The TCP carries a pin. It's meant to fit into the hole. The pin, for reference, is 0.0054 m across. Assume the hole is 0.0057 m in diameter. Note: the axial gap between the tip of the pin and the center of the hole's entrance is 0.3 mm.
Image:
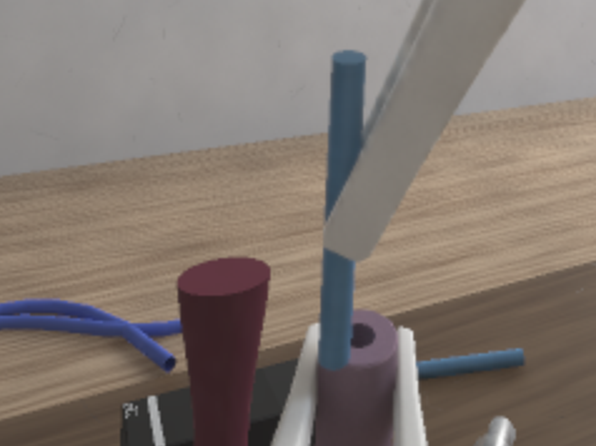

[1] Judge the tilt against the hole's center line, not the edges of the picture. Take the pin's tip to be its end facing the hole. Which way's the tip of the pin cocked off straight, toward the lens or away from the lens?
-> Away

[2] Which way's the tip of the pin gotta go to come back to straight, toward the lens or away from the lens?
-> Toward

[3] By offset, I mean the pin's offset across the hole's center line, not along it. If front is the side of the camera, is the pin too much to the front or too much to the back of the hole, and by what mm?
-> Too much to the front, 5 mm.

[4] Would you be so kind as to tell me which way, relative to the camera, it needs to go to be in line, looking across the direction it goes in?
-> Away from the camera

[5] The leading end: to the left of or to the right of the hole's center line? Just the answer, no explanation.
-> left

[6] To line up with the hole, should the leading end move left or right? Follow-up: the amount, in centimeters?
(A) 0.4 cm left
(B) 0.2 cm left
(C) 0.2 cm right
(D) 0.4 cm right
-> D
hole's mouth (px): [359, 335]
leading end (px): [334, 356]
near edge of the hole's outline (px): [358, 348]
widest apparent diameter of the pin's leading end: 32 px
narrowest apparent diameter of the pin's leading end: 26 px
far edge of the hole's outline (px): [359, 323]
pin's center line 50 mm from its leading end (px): [348, 72]
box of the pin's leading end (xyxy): [317, 343, 350, 370]
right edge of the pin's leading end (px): [350, 356]
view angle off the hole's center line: 51°
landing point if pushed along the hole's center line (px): [333, 358]
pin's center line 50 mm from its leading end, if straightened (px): [347, 66]
